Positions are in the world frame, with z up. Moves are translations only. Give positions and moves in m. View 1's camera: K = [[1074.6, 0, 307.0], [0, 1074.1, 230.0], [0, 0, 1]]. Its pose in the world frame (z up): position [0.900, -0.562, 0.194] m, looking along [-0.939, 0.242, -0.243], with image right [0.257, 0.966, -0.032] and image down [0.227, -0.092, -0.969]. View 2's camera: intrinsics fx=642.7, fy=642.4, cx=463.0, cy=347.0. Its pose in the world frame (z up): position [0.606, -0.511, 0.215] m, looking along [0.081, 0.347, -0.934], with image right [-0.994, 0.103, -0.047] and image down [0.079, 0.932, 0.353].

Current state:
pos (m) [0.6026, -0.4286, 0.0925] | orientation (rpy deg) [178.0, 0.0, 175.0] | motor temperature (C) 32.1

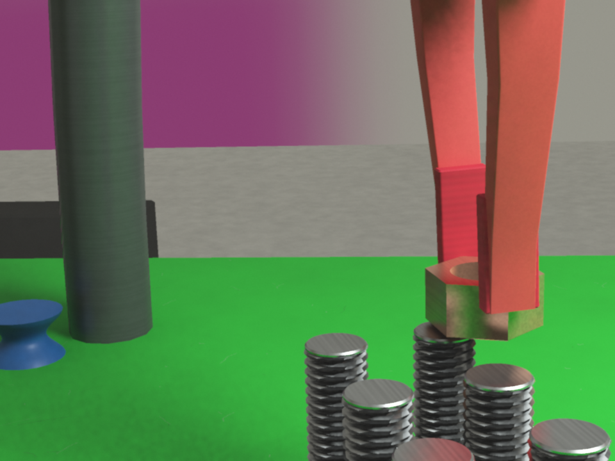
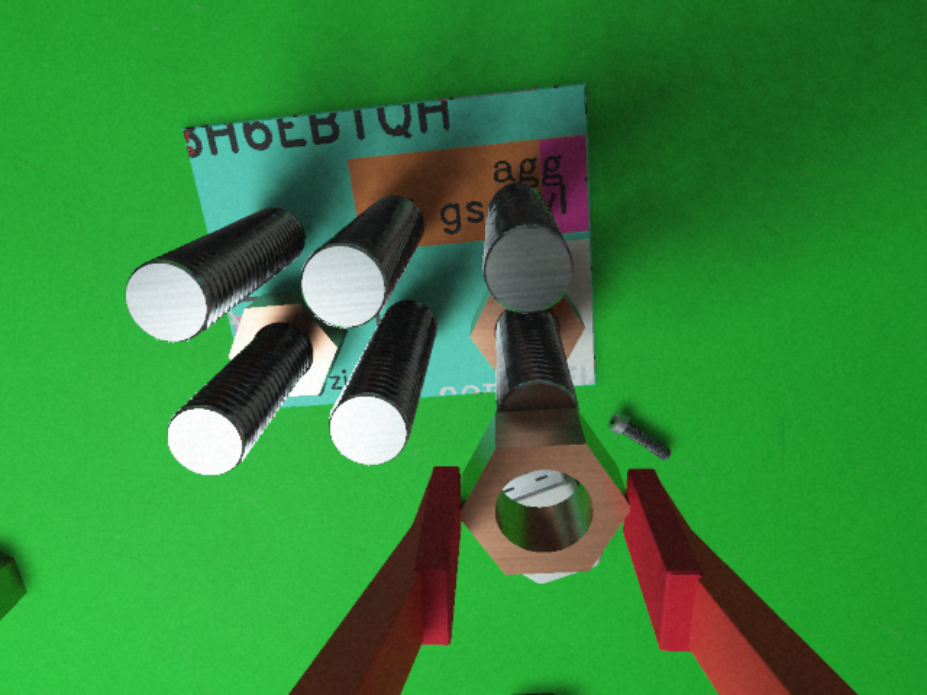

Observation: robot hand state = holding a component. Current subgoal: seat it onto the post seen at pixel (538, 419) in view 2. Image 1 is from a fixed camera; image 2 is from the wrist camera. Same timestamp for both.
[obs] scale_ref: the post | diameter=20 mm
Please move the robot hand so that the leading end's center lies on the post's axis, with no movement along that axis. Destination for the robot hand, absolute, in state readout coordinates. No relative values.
[0.6018, -0.4415, 0.0925]
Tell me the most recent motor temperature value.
32.1 C
